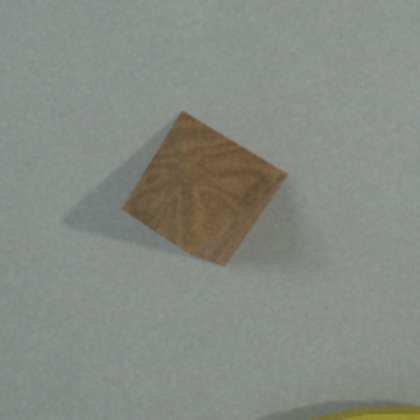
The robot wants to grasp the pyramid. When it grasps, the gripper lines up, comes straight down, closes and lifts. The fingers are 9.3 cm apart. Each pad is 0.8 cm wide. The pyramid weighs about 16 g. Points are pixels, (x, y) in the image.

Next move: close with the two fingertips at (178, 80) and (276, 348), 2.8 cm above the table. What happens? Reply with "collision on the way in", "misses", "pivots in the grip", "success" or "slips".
slips
